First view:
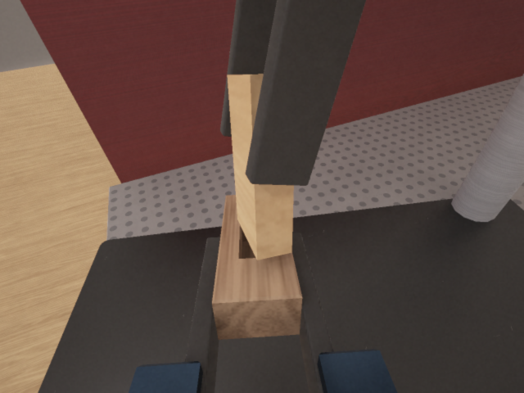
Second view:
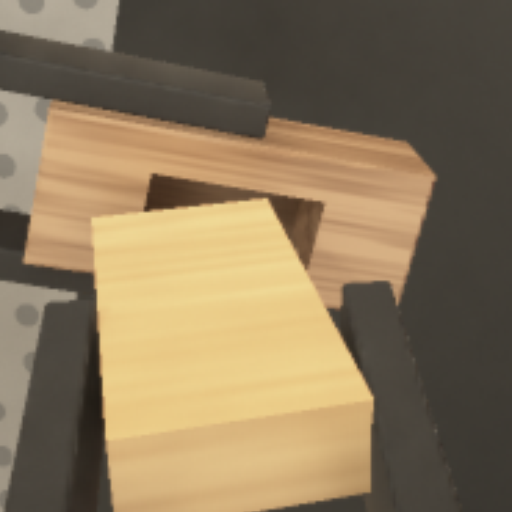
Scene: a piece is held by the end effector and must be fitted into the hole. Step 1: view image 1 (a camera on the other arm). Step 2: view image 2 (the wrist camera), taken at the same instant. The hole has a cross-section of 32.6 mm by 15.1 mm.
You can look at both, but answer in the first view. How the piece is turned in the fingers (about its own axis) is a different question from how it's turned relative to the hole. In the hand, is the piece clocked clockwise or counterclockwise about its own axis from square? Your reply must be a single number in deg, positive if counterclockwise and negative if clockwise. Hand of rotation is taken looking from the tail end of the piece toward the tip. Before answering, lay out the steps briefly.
Across its tip, its midline runs from (246, 237) to (277, 231)
Square in the fingers, that would run from (246, 237) to (276, 231)
So it's rolled about 0°
So: 0
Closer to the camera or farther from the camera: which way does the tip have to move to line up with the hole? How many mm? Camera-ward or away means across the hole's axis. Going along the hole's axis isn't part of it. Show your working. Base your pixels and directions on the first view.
The first view: tip at (261, 234), hole at (256, 232)
The second view: tip at (182, 242), hole at (231, 225)
Let g be the gap along the axis, d the offset away from the first view's camera, and s the offset to the right in the first view
s ≈ 2.4 mm
In the first view it looks -0.8 mm out along the axis: 0.79 g + 0.61 d - 0.01 s = -0.8
In the second view it looks -9.0 mm across the axis (right is positive): 0.91 d - 0.41 s = -9.0
Solving: g = 5.8 mm, d = -8.8 mm
So: Farther, 8.8 mm
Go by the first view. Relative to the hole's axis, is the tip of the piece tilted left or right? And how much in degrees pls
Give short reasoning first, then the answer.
Tip at (261, 234)
50 mm back along its center line: (258, 106)
If it were straight, that would be at (258, 108)
The difference has a component of 0.3 px right
At about 3.09 px/mm, that's 0.3 / 3.09 = 0.1 mm
Its tail end leans asin(0.1 / 50) = 0° that way
So: 0 degrees
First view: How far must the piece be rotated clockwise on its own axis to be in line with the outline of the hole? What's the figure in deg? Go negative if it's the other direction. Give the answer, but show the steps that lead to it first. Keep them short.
Across its tip, its midline runs from (246, 237) to (277, 231)
Matched to the hole, that would run from (245, 234) to (277, 233)
So it's rolled about 15° counterclockwise
So: 15
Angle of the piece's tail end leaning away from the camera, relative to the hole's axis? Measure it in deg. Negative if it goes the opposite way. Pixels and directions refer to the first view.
5
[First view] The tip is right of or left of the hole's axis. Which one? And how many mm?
Right, 2.4 mm
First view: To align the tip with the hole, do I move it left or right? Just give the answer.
Left
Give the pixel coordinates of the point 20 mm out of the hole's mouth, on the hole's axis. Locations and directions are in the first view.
(254, 193)
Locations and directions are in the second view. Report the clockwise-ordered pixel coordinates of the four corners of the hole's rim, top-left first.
(151, 173), (325, 202), (306, 274), (136, 248)
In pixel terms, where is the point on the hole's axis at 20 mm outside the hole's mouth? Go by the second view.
(241, 274)
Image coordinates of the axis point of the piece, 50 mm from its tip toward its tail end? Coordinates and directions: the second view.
(231, 416)
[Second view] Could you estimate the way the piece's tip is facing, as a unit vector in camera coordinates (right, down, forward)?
[-0.20, -0.32, 0.93]
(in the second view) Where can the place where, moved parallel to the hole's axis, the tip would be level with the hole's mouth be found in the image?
(181, 228)
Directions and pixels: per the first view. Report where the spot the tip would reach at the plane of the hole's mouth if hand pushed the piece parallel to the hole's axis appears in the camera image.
(262, 245)
